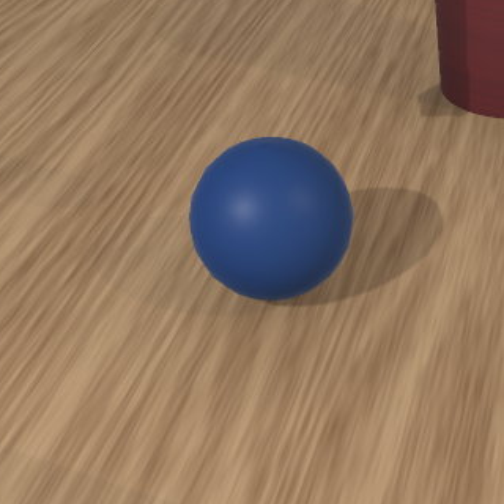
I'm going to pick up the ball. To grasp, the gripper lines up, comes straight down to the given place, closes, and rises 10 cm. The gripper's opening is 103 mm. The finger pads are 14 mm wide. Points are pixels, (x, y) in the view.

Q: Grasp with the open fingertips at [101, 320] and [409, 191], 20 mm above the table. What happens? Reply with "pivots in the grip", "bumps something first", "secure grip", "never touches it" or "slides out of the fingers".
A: secure grip
